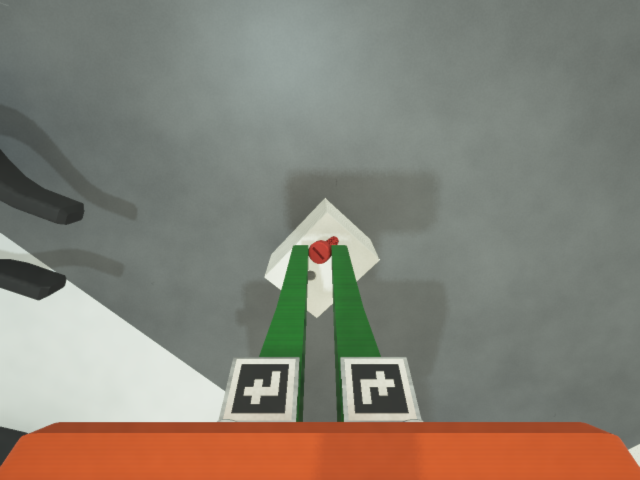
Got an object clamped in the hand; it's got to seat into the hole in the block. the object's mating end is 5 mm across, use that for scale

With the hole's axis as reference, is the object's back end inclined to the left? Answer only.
Yes
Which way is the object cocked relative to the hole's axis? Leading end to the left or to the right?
Right
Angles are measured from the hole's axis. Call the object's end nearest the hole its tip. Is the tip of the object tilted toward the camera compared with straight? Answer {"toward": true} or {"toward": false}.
{"toward": false}
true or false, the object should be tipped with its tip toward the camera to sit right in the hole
true
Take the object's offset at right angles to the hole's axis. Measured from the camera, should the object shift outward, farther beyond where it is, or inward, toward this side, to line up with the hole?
Outward
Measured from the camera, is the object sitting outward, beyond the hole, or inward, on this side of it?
Inward
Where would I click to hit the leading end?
(334,241)
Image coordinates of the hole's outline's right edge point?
(315,276)
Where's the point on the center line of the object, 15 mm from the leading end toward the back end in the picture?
(325,247)
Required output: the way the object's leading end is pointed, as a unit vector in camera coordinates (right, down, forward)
[0.30, -0.20, 0.93]
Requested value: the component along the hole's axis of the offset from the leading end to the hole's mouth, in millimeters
2.9
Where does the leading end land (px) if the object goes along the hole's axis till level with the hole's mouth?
(333,238)
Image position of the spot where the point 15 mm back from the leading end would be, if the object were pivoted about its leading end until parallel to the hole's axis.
(336,253)
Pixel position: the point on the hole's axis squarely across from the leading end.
(310,278)
